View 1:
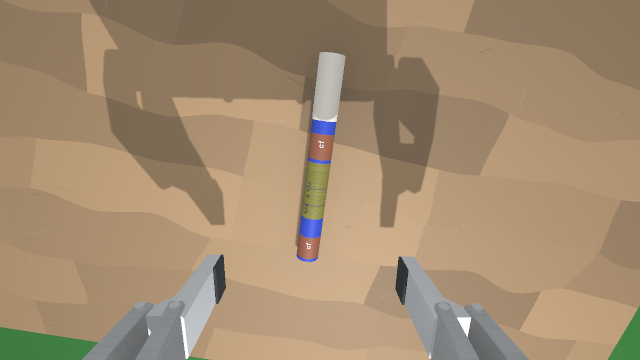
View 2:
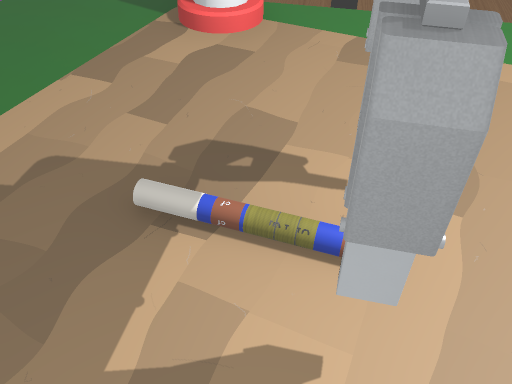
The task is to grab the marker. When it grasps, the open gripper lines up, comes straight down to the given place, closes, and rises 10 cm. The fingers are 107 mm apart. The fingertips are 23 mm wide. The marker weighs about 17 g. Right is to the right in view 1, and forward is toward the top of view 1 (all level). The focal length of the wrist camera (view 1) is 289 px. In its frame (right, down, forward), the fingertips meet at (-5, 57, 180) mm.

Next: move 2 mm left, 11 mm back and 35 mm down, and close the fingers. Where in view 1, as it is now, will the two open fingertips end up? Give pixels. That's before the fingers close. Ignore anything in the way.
(237, 258) and (380, 259)

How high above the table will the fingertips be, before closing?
7 mm

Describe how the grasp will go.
It's held firmly, and lifts cleanly.

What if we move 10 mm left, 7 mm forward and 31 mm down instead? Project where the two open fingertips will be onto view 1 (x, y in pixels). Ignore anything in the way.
(223, 238) and (371, 240)

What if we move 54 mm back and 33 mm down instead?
(243, 307) and (380, 308)

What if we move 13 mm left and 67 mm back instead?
(214, 358) and (371, 358)
